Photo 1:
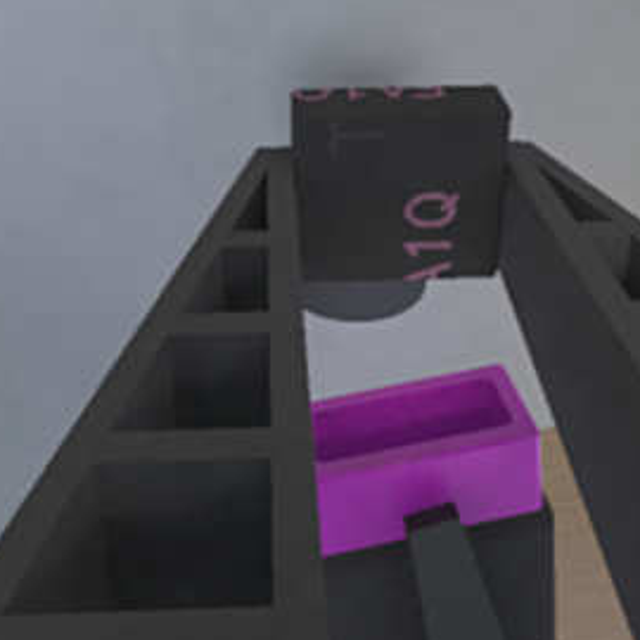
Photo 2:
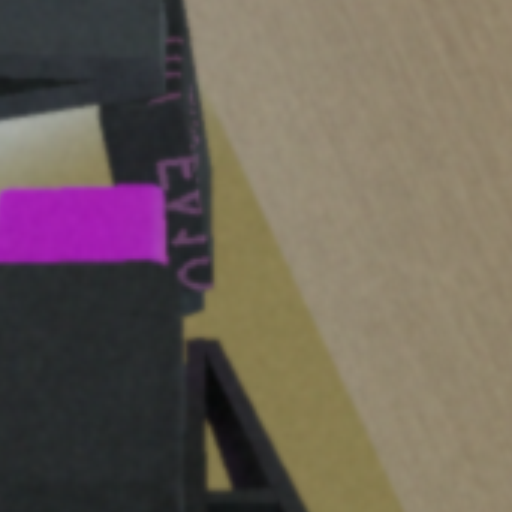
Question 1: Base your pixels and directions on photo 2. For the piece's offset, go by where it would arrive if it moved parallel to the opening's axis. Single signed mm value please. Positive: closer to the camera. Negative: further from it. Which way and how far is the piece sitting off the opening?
1.8
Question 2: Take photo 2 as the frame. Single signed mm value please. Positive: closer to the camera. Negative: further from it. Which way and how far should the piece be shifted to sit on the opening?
-1.8
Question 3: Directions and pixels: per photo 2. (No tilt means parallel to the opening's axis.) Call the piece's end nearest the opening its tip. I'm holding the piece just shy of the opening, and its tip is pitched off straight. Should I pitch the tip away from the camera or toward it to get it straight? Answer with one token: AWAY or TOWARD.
TOWARD
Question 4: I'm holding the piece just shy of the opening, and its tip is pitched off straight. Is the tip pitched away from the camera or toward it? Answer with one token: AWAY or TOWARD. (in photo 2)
AWAY
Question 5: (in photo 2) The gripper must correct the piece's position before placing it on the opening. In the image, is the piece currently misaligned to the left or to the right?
To the right
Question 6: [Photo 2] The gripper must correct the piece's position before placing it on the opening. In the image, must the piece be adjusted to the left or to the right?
To the left
